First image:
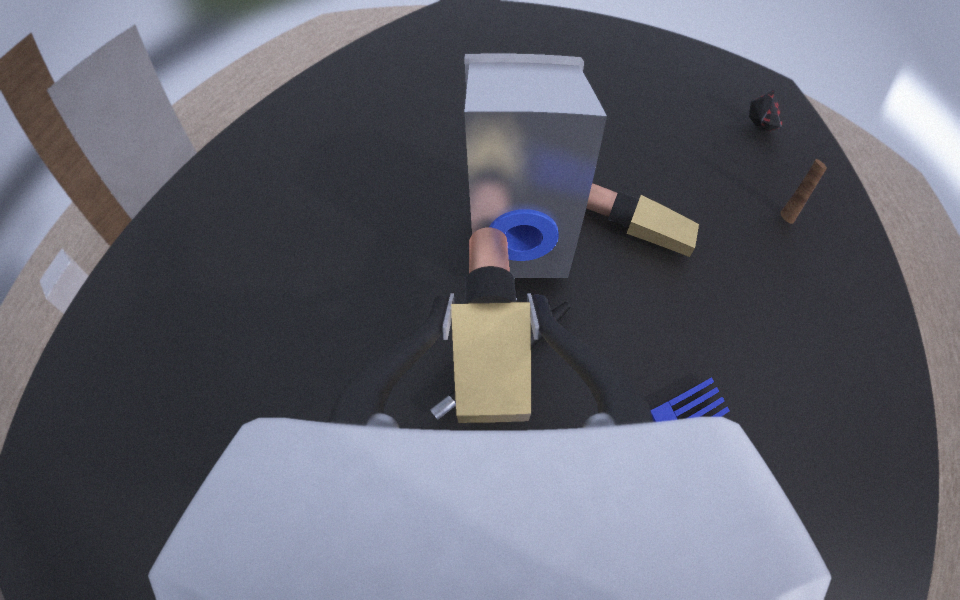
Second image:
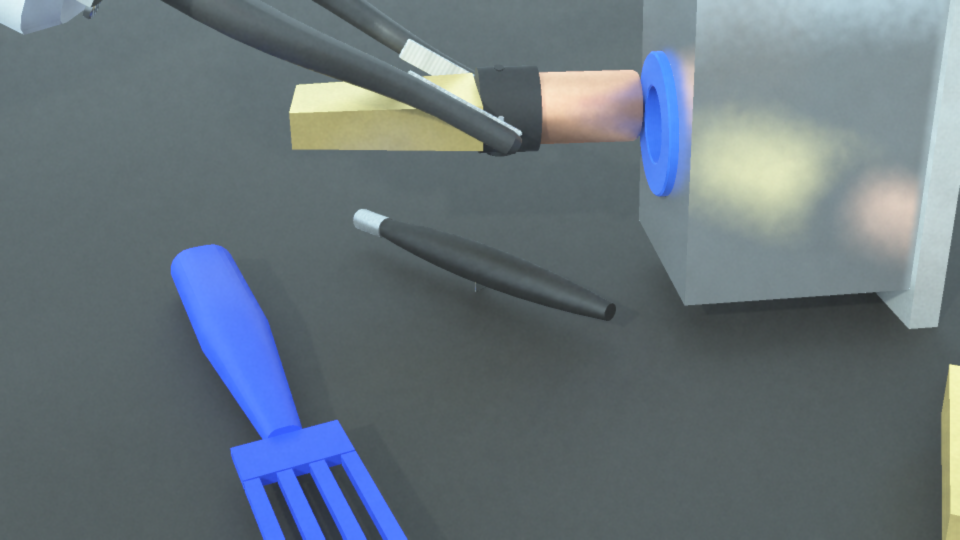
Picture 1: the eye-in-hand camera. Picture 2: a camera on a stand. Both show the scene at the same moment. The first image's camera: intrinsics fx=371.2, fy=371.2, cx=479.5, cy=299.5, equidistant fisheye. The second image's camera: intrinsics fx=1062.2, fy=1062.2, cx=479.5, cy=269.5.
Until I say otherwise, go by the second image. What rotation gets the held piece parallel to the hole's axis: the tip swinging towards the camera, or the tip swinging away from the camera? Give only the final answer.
towards

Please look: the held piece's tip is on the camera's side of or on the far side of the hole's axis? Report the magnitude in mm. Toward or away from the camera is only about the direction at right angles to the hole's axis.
far side, 13.8 mm

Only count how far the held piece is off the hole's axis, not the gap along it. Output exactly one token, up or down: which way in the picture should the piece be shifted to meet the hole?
down

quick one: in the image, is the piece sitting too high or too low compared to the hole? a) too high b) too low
a
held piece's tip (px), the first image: (488, 240)
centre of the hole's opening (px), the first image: (523, 238)
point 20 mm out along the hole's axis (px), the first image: (526, 277)
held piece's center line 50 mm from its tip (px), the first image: (491, 348)
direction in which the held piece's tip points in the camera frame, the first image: [-0.01, -0.81, 0.58]
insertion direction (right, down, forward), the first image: [0.01, -0.84, 0.55]
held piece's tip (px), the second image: (635, 105)
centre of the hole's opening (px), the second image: (652, 124)
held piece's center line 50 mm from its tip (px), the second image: (408, 112)
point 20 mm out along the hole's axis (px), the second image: (557, 130)
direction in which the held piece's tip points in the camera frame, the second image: [1.00, -0.04, 0.08]
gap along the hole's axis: 0.8 mm
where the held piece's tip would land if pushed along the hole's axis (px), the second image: (638, 105)
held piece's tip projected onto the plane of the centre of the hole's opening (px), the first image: (488, 238)

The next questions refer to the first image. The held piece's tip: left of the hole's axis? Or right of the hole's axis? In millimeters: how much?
left, 14.4 mm

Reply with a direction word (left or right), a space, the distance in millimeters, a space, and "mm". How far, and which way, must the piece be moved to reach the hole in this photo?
right 14.4 mm
